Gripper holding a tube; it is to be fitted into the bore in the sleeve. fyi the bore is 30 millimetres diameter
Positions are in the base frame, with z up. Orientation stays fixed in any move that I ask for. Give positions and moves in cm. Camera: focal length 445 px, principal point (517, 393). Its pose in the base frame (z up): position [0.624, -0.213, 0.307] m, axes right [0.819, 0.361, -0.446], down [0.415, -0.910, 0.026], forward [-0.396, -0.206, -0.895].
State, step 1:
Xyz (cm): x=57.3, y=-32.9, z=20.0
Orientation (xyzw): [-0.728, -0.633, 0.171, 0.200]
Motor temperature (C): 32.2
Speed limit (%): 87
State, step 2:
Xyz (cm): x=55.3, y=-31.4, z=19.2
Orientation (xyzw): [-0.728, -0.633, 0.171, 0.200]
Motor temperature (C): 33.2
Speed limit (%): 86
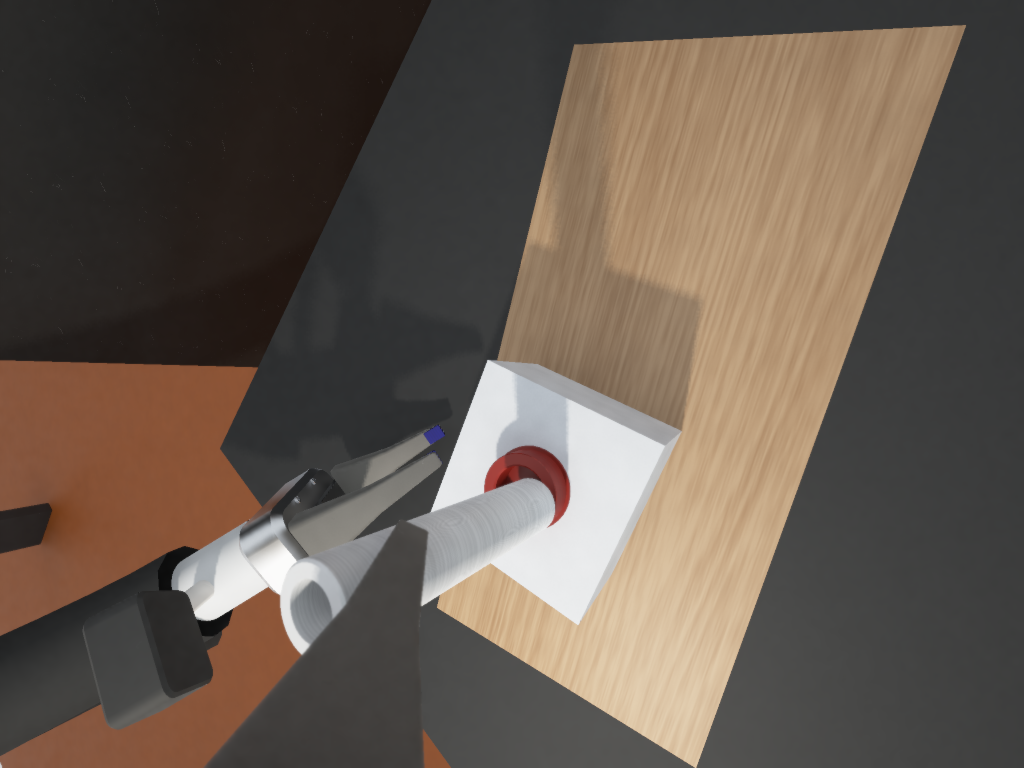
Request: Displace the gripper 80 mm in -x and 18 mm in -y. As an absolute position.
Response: x=47.3, y=-33.2, z=19.2
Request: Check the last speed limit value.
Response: 86%
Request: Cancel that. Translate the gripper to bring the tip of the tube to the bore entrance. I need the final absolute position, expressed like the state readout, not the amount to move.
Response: x=54.4, y=-31.2, z=19.1
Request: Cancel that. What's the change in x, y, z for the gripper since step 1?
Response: x=-2.0, y=1.5, z=-0.8
